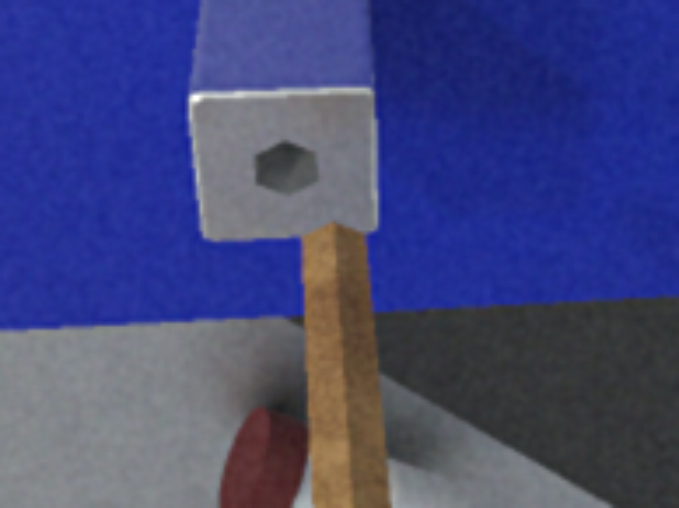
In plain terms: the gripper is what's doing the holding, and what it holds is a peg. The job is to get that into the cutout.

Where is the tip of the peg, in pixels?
(334, 249)
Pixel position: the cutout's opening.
(286, 168)
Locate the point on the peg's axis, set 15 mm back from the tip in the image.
(342, 368)
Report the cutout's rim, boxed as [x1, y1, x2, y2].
[253, 141, 318, 194]
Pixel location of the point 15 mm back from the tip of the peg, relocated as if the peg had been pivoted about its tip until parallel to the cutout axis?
(335, 368)
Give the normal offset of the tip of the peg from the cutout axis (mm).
5
